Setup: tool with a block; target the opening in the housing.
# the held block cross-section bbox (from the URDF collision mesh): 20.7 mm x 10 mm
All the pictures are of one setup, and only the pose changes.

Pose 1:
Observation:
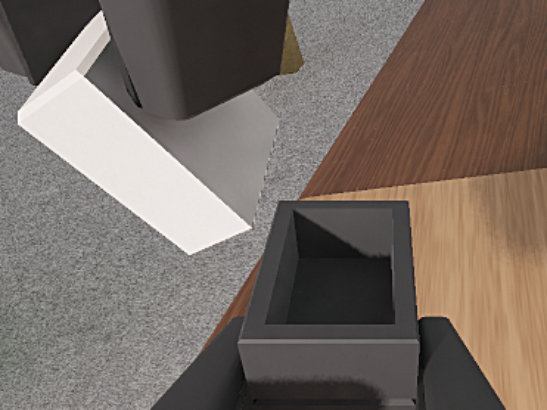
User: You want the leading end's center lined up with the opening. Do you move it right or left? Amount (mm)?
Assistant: right, 12.1 mm
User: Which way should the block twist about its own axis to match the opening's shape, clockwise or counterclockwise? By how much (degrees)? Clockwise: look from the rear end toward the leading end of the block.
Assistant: counterclockwise, 4.8 degrees
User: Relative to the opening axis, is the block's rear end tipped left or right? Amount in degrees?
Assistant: left, 32.0 degrees
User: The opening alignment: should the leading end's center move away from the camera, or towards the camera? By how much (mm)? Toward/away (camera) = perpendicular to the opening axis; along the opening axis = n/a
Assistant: away, 0.4 mm
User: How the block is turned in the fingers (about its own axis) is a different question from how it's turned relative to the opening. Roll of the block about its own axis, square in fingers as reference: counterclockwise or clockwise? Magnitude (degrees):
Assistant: counterclockwise, 30.0 degrees
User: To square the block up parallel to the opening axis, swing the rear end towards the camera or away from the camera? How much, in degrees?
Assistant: away, 3.7 degrees
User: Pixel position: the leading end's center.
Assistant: (240, 186)
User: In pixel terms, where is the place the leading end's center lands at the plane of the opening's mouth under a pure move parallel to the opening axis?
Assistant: (256, 270)
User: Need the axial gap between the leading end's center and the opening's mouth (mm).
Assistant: 14.4 mm

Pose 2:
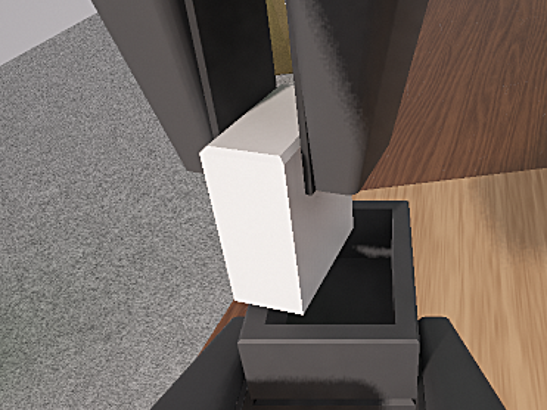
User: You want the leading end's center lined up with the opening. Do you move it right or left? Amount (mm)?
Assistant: right, 5.7 mm
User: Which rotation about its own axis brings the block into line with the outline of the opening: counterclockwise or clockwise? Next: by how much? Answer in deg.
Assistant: counterclockwise, 16.1 degrees
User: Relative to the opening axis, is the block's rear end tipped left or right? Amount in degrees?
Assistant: 0.0 degrees
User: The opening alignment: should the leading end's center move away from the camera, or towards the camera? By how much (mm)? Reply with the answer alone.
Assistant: away, 1.4 mm
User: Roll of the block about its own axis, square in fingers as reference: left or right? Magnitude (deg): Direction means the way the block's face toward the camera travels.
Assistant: 0.0 degrees
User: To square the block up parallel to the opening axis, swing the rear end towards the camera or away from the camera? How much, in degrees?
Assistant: 0.0 degrees
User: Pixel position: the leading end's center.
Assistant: (299, 264)
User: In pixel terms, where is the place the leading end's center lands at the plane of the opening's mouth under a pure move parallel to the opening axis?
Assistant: (299, 268)
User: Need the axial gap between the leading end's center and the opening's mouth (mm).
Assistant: 0.7 mm
